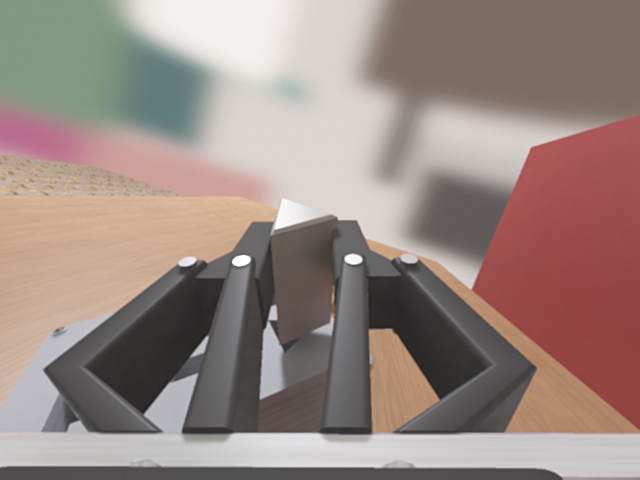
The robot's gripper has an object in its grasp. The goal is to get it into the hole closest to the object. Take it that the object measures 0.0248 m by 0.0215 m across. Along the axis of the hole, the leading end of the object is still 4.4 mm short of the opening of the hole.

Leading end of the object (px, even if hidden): (298,323)
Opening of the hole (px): (291,329)
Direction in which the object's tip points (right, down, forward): [-0.02, 0.83, 0.56]
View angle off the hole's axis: 53°
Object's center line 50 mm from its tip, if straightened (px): (283,218)
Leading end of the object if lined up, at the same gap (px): (290,321)
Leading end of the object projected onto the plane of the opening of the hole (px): (299,331)

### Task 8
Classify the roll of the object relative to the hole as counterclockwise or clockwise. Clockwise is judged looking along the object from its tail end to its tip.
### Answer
Clockwise

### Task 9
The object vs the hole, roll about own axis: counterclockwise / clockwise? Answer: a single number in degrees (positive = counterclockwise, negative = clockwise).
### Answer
-26

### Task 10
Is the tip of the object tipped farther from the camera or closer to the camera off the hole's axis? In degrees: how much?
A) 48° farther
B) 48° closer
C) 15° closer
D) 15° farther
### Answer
D

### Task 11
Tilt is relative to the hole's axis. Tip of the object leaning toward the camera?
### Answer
No

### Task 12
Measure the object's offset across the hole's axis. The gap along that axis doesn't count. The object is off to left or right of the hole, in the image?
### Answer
Right

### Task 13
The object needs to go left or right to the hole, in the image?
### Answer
Left

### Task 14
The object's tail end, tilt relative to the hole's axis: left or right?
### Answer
Right

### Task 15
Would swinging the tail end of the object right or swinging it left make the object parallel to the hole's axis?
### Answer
Left

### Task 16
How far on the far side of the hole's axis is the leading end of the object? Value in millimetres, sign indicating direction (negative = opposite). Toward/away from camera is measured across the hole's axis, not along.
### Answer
-2.7
